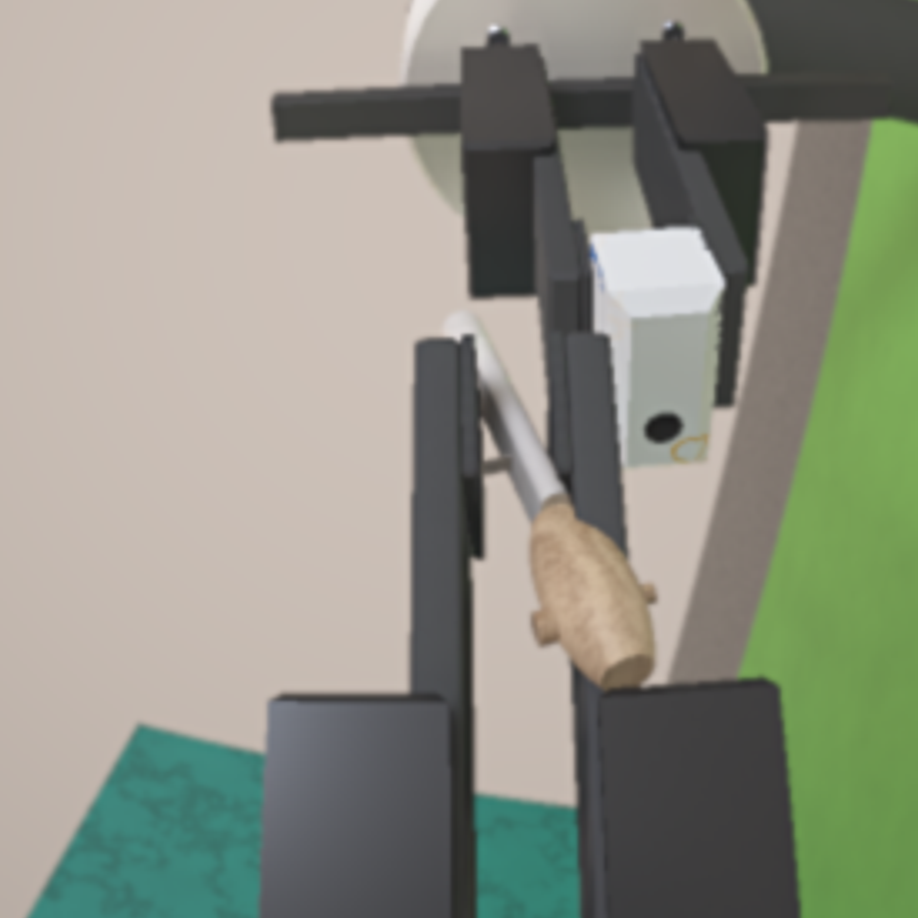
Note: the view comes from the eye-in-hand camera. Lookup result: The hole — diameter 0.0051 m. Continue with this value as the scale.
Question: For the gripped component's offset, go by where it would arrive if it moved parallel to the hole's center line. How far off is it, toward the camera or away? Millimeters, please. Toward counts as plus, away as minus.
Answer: +21.9 mm
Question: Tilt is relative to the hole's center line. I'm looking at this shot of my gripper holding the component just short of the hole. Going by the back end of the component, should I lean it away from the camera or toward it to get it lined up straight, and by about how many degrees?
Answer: Toward the camera, 3°
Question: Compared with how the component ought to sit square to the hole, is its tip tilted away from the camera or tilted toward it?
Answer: Toward it
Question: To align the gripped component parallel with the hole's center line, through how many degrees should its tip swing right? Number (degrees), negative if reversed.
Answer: 12
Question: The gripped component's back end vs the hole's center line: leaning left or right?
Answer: right
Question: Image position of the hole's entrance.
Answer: [663, 428]
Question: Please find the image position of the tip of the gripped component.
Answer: [461, 326]
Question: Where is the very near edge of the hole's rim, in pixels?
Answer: [661, 412]
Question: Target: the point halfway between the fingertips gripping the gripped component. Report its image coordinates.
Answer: [513, 388]
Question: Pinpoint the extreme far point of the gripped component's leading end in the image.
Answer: [465, 342]
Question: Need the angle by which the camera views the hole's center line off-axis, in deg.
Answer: 41
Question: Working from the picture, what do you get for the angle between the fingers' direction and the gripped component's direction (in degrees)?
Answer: 29
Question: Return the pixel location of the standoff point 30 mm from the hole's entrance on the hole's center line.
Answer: [717, 604]
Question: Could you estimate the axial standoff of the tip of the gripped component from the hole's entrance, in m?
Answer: 0.0008
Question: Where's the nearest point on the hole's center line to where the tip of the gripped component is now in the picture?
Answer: [664, 431]
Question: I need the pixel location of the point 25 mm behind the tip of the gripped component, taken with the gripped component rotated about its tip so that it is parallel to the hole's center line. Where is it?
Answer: [474, 471]
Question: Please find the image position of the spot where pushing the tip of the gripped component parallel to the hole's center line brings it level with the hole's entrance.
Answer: [461, 323]
